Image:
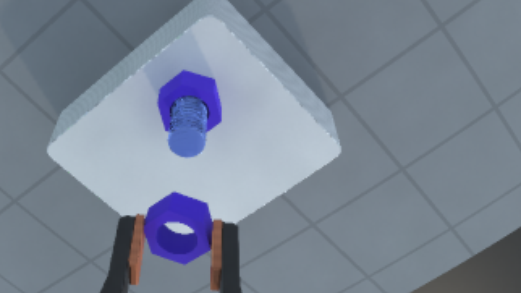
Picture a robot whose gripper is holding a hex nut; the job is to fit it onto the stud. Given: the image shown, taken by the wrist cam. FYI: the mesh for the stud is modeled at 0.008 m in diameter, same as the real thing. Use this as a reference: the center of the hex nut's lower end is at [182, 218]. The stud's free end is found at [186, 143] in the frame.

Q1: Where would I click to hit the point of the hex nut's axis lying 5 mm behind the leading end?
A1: [178, 233]

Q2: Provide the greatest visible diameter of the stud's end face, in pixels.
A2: 37 px

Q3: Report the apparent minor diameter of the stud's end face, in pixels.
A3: 30 px

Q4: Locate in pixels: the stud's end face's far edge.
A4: [185, 158]

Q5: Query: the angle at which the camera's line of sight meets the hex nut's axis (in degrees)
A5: 40 degrees

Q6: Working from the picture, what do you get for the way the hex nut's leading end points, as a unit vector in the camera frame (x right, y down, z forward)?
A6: [0.11, -0.43, 0.90]

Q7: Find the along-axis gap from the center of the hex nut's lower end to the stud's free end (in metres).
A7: 0.0050 m

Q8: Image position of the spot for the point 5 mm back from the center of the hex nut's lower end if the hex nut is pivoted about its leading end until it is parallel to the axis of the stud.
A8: [180, 234]

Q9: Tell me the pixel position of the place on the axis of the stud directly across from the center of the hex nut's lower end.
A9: [185, 157]

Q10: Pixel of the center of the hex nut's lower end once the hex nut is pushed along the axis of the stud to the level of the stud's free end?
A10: [183, 203]

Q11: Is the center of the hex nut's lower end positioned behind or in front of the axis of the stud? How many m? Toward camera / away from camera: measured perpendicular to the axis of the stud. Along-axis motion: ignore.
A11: Behind, 0.0162 m

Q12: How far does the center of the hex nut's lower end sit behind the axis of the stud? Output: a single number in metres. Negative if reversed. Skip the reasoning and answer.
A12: 0.0162

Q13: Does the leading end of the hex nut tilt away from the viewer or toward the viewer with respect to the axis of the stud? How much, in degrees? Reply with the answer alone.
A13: Away, 2 degrees
